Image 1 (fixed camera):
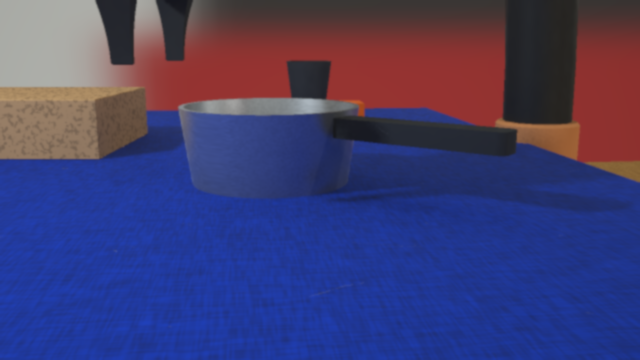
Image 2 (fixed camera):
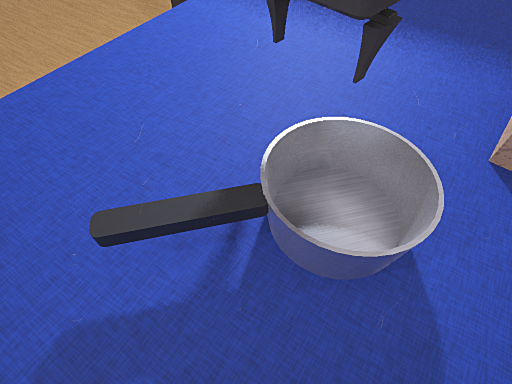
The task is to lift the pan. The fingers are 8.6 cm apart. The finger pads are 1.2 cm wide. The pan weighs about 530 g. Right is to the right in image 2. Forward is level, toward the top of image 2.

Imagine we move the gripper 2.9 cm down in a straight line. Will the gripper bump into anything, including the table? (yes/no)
no
